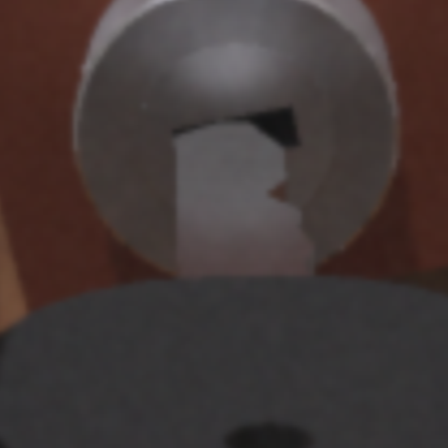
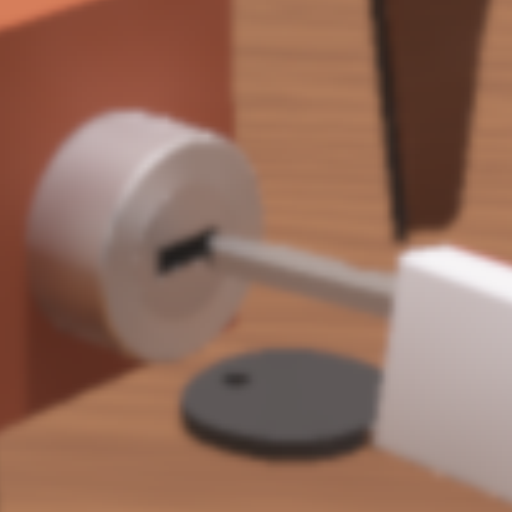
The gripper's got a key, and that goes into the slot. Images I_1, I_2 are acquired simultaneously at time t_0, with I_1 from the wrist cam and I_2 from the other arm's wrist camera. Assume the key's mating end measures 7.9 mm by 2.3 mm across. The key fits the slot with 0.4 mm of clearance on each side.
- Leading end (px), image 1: (232, 139)
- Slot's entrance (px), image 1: (236, 138)
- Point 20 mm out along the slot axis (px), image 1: (232, 242)
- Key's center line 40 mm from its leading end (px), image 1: (256, 357)
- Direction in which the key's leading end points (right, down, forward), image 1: [-0.04, -0.27, 0.96]
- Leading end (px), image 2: (216, 249)
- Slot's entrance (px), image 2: (186, 251)
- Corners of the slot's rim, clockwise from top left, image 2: (154, 249), (216, 224), (217, 253), (155, 279)
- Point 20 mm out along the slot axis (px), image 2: (339, 304)
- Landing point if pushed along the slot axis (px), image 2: (186, 239)
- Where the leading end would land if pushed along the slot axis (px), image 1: (233, 121)

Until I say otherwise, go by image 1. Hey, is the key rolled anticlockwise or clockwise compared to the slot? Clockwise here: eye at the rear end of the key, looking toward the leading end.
Clockwise

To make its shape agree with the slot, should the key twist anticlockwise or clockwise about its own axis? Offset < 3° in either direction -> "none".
Anticlockwise

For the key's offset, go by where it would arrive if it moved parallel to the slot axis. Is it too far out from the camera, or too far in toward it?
Too far in toward the camera, 1.2 mm.

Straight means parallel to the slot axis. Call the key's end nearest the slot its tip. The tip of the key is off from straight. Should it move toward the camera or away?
toward

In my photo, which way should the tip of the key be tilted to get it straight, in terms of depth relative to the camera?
Toward the camera

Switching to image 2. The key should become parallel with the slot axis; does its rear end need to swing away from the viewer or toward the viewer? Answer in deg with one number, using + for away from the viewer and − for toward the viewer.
-1
